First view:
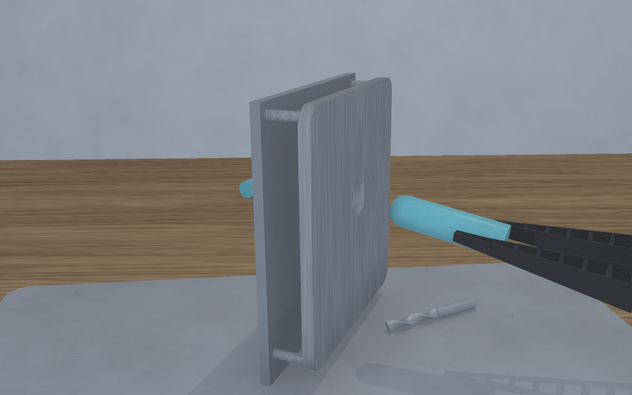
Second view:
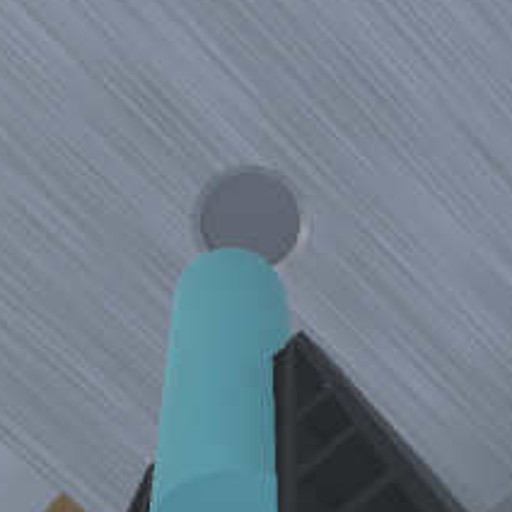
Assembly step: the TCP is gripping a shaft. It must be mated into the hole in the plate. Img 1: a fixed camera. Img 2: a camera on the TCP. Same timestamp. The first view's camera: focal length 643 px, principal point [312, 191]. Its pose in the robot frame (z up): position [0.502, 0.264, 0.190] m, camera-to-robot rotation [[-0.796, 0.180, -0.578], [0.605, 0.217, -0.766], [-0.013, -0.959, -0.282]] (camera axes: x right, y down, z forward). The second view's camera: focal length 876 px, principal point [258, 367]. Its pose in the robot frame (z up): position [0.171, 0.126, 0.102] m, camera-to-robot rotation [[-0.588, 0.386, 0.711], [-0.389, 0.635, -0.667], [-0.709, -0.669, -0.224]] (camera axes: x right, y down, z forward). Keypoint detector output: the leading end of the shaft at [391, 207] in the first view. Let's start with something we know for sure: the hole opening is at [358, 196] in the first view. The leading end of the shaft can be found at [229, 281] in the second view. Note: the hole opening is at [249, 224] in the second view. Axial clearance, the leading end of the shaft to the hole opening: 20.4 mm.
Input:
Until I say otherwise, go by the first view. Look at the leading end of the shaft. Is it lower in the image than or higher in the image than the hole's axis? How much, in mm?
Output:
4 mm lower

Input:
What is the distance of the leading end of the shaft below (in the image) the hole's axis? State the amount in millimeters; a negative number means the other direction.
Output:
4

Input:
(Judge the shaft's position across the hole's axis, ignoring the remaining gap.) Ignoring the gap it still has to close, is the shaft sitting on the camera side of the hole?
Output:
Yes

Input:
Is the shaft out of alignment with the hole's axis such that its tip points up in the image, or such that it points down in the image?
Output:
Up

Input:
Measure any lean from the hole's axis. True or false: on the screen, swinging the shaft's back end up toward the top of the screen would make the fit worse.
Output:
False

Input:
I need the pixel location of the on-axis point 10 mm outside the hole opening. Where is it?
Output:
[375, 198]

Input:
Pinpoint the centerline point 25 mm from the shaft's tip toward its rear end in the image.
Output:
[435, 220]

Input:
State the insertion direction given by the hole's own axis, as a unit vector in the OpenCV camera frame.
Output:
[-0.92, -0.10, 0.37]

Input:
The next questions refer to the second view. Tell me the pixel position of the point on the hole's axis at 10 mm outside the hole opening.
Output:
[246, 236]

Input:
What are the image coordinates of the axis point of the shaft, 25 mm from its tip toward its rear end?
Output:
[231, 357]

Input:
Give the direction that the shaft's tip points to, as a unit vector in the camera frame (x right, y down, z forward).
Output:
[-0.04, -0.50, 0.86]

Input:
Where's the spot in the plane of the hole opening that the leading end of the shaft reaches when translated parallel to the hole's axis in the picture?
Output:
[237, 252]

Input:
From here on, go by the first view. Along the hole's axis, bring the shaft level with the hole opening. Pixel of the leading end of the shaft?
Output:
[355, 203]
